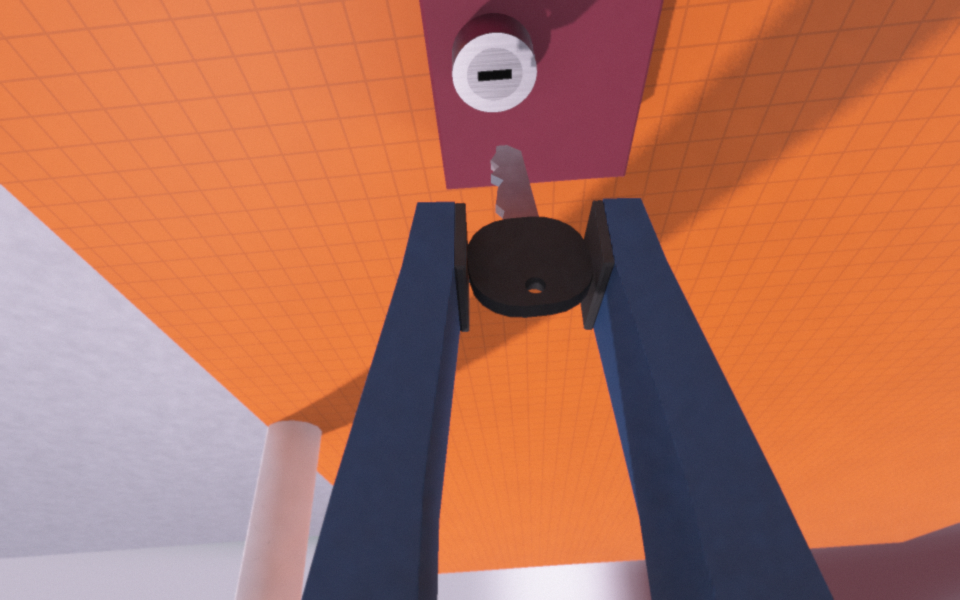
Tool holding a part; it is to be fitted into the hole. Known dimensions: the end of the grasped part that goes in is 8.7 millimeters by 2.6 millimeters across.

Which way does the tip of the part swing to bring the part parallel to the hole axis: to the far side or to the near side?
Near side
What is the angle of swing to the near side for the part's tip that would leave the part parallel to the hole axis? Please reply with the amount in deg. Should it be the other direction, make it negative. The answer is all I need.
4
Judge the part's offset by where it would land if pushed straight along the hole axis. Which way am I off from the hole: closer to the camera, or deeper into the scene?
Deeper into the scene.
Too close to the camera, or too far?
Too far.
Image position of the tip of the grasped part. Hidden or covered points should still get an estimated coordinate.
x=501, y=149
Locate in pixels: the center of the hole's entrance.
x=494, y=75
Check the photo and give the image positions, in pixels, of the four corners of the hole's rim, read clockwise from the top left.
x=477, y=71, x=511, y=68, x=511, y=78, x=477, y=81
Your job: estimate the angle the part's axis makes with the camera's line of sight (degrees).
35 deg
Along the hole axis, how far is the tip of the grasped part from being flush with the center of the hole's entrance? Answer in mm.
21.9 mm
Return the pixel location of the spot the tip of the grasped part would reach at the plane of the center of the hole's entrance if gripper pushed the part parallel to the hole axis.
x=495, y=98
